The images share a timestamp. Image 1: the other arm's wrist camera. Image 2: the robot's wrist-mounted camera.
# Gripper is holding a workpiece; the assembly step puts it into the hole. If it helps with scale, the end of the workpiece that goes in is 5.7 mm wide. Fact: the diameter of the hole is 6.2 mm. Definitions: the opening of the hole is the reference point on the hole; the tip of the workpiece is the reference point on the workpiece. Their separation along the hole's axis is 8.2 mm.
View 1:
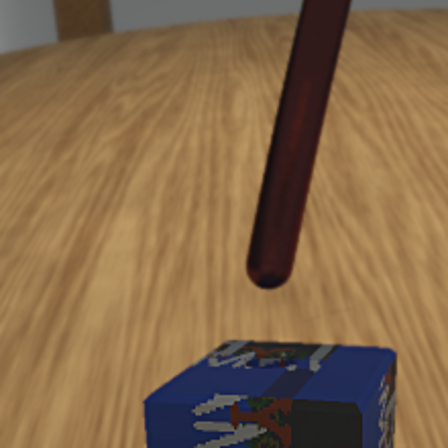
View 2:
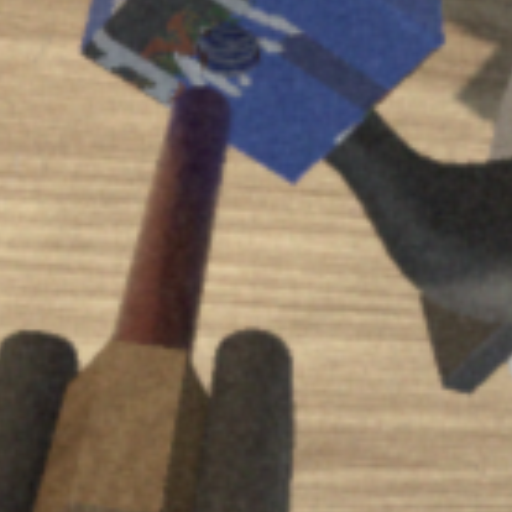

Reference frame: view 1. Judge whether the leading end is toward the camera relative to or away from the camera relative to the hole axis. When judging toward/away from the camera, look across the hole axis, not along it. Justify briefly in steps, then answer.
View 1: leading end at [264, 289], hole at [270, 360]
View 2: leading end at [203, 104], hole at [227, 53]
Let g be the gap along the axis, d the offset away from view 1's camera, and s the offset to the right in view 1
s ≈ -0.5 mm
In view 1 it looks 8.4 mm out along the axis: 0.97 g + 0.24 d = 8.4
In view 2 it looks -1.7 mm across the axis (right is positive): -0.96 d + 0.28 s = -1.7
Solving: g = 8.3 mm, d = 1.6 mm
So: Away
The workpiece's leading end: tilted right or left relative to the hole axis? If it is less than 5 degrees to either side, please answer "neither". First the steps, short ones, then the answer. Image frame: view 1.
Leading end at [264, 289]
30 mm back along its center line: [317, 42]
If it were straight, that would be at [267, 33]
The difference has a component of 51.0 px right
At about 8.82 px/mm, that's 51.0 / 8.82 = 5.8 mm
Its rear end leans asin(5.8 / 30) = 11° that way, so its leading end points left
So: Left
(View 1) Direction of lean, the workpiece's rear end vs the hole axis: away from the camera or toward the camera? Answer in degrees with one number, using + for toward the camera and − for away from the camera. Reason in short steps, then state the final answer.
If it were straight, the workpiece would be seen about 81° from end-on
It's seen about 87° from end-on
Its rear end leans 87 - 81 = 6° away from the camera, so its leading end points toward the camera
So: -6
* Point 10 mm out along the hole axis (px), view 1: [269, 276]
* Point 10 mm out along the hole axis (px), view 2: [221, 117]
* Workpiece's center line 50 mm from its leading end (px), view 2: [133, 437]
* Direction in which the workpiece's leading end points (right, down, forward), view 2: [0.04, -0.59, 0.81]
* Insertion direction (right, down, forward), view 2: [0.02, -0.75, 0.66]
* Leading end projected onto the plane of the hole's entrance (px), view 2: [209, 52]
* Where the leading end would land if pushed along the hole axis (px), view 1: [265, 357]
